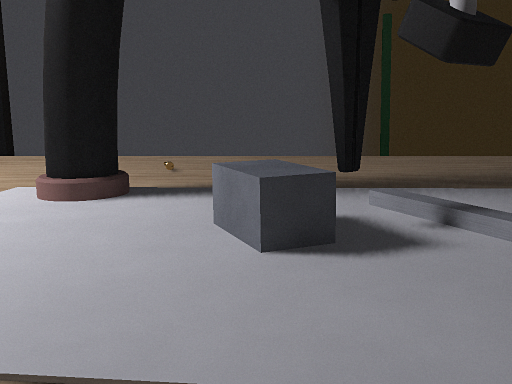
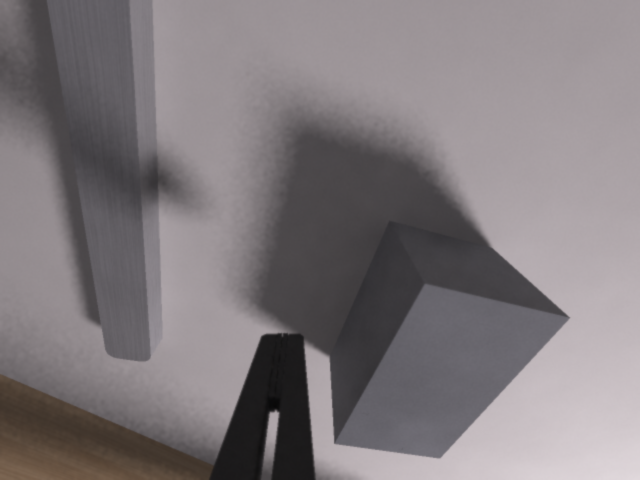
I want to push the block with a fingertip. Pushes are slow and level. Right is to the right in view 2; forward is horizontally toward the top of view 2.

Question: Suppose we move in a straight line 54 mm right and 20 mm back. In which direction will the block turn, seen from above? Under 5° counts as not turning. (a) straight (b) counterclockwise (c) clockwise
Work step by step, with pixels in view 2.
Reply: The push goes from (283, 339) to (422, 373).
In view 2, it goes mostly right.
The center of mass is at (415, 343). Projected to the push's height, it's at (428, 375).
The push's line passes through the center of mass.
Pushing right, through the center of mass, slides it with almost no turn.
Answer: a
